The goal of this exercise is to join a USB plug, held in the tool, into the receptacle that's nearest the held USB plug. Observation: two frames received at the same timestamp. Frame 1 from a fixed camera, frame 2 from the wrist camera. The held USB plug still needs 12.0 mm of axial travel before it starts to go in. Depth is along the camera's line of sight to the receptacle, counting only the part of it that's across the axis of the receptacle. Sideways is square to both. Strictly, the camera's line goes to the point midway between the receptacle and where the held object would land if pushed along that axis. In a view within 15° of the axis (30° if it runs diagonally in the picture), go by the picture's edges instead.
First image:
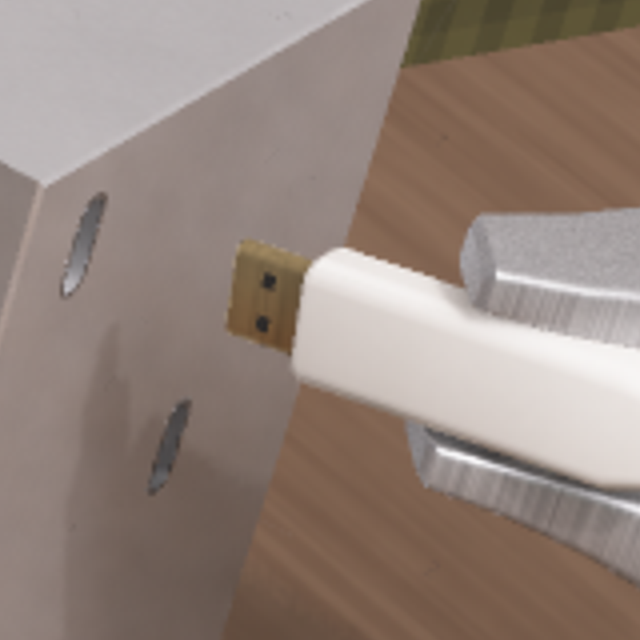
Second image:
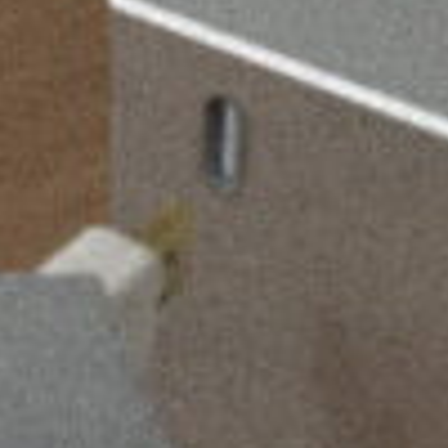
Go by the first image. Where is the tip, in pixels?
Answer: (236, 285)
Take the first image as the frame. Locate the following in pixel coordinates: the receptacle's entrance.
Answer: (83, 245)
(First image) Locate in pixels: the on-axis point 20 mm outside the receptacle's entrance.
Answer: (295, 358)
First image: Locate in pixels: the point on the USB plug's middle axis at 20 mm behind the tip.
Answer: (463, 364)
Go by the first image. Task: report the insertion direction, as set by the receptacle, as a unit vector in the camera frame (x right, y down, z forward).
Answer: [-0.75, -0.43, 0.50]
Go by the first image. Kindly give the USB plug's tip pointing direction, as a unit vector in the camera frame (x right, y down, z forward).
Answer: [-0.78, -0.29, 0.56]
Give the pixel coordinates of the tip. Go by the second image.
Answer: (176, 248)
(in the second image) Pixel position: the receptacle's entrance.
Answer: (223, 146)
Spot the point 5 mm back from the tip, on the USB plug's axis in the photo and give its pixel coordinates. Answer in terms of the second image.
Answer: (136, 283)
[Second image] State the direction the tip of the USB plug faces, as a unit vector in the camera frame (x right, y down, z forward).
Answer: [0.63, -0.52, 0.58]
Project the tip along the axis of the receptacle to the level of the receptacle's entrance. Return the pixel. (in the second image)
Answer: (268, 152)
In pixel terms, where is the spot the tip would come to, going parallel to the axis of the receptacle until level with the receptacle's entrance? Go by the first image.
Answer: (110, 218)
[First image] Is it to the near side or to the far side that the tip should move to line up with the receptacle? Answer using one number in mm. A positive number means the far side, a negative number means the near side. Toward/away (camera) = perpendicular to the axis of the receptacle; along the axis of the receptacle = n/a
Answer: -2.6
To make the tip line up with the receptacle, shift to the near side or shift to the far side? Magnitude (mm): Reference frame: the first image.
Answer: near side, 2.6 mm
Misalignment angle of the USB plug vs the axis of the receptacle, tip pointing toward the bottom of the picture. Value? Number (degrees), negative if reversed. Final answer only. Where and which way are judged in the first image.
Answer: 8
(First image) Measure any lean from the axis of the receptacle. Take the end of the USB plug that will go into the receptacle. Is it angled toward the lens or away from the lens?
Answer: Away from the lens
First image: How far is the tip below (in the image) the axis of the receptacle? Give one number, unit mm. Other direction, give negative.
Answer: -2.9
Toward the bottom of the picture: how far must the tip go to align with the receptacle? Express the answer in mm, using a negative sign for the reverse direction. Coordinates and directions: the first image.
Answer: 2.9
